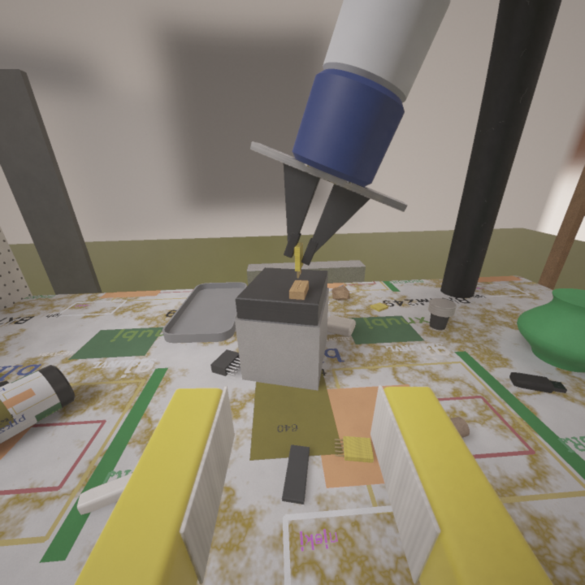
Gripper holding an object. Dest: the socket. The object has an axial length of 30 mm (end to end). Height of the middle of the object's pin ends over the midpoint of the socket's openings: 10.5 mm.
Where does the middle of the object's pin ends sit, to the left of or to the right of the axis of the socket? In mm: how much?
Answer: 0 mm
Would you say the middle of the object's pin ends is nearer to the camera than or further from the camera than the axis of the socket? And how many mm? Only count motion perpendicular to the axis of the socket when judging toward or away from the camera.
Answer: Can't tell exactly from this view: probably between 2 mm nearer and 9 mm further. I'd look again from closer, or from another side.
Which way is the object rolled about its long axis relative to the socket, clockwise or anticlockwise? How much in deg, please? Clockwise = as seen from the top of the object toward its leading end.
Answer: Can't tell exactly from this view: probably between 22° clockwise and 8° anticlockwise. I'd look again from closer, or from another side.
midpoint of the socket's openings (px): x=299, y=285
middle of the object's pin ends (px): x=299, y=275
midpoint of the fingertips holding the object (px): x=297, y=259
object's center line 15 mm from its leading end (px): x=299, y=260
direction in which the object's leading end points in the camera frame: [0.02, 0.91, 0.42]
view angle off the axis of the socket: 68°
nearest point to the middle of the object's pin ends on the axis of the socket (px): x=299, y=275
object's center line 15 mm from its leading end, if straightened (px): x=299, y=260
